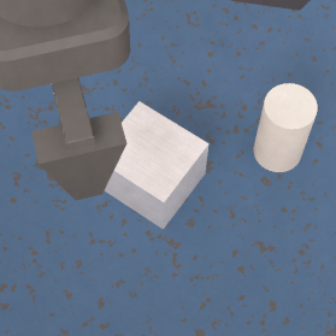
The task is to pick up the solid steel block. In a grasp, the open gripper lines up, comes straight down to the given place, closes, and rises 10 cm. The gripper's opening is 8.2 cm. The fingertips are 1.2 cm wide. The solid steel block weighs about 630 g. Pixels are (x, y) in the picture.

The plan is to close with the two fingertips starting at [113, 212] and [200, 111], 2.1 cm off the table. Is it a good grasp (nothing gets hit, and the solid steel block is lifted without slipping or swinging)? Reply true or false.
true
